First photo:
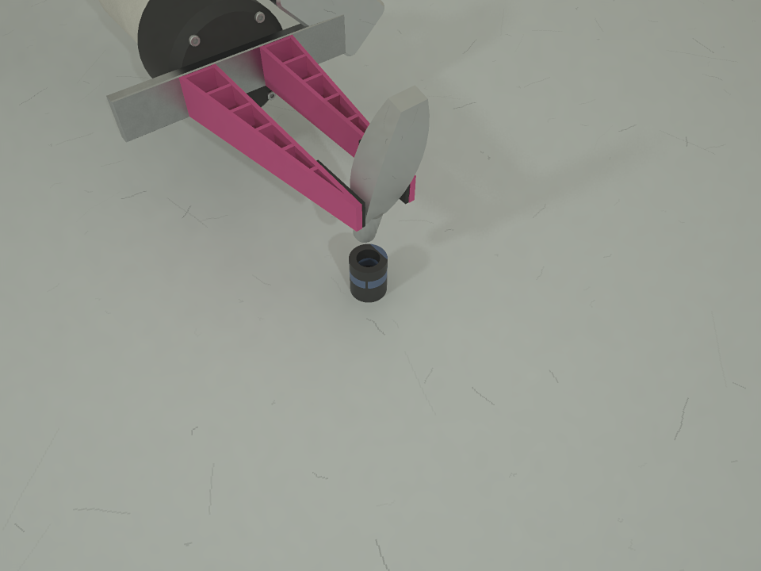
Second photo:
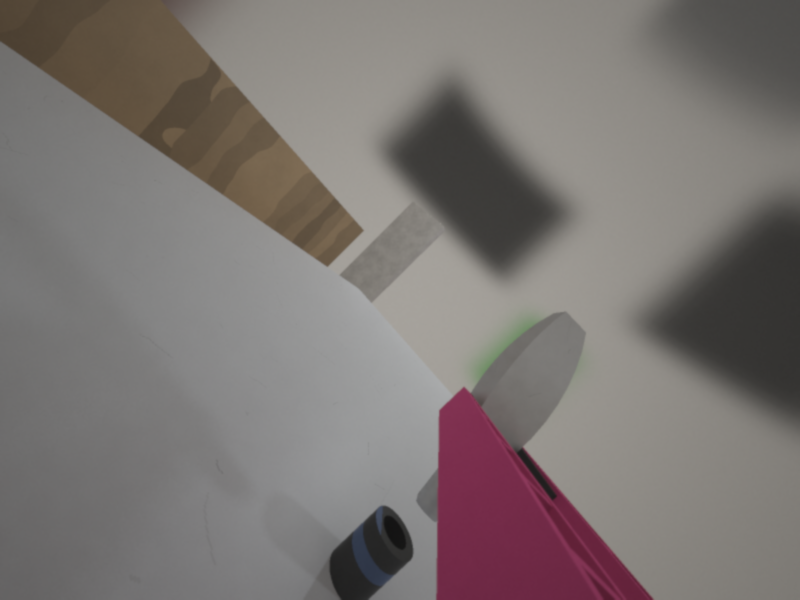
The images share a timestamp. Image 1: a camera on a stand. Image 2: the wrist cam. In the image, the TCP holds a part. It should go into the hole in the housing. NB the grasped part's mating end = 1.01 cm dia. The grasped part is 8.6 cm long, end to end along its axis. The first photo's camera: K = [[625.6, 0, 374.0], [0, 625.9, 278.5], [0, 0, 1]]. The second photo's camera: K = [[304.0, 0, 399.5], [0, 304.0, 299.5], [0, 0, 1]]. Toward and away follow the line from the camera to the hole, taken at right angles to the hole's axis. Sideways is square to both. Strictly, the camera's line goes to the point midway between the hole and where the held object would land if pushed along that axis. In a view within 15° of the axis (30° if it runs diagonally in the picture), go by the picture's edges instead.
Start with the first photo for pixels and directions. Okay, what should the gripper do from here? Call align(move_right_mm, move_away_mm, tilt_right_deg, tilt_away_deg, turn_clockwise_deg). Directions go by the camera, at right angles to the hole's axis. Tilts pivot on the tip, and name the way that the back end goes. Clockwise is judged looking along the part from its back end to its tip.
align(1.9, -1.8, -10, 13, 0)
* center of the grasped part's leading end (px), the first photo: x=363, y=234
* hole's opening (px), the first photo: x=368, y=258
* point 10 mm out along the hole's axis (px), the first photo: x=367, y=243
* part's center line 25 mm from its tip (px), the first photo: x=373, y=203
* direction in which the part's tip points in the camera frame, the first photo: [-0.18, 0.44, 0.88]
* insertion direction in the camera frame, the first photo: [0.00, 0.64, 0.77]
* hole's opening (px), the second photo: x=394, y=531
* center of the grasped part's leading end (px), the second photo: x=425, y=510
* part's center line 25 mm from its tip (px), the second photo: x=473, y=448
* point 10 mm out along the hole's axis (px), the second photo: x=416, y=511
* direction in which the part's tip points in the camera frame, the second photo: [-0.68, 0.69, -0.24]
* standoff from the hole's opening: 14 mm
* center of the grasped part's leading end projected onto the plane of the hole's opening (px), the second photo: x=395, y=539
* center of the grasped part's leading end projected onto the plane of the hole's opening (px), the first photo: x=364, y=255
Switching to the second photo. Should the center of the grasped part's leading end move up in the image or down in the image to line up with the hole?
up
